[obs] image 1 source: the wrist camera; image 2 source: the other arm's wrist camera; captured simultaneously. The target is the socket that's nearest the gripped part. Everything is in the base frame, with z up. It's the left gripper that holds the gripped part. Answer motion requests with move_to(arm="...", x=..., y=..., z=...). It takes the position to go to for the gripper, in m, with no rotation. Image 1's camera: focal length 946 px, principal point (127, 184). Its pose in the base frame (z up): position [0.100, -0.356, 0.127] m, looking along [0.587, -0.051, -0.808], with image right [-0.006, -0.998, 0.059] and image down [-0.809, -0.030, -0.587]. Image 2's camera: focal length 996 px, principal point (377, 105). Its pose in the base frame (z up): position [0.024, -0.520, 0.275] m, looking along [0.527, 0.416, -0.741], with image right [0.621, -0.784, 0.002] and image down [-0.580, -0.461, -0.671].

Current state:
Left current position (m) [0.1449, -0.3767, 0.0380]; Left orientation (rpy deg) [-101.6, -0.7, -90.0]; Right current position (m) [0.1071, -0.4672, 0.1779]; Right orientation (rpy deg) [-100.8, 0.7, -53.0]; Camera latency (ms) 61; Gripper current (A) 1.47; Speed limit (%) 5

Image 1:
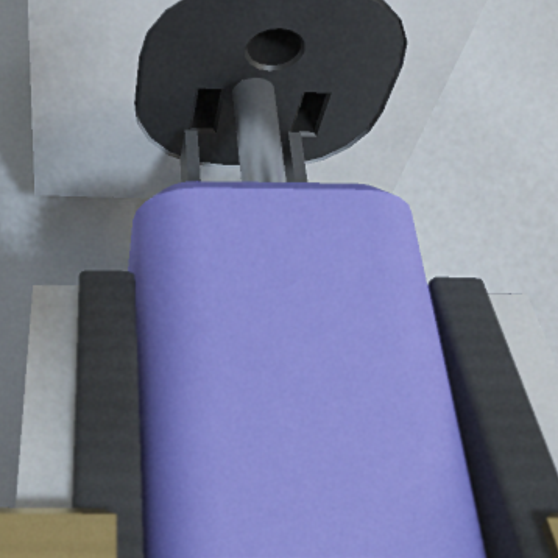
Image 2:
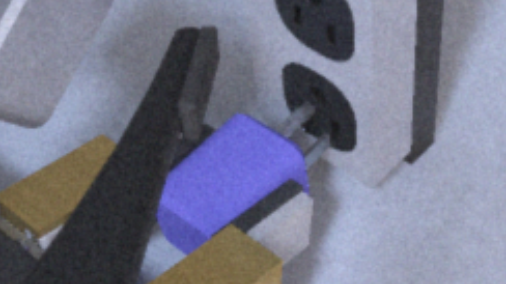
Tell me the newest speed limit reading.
5%
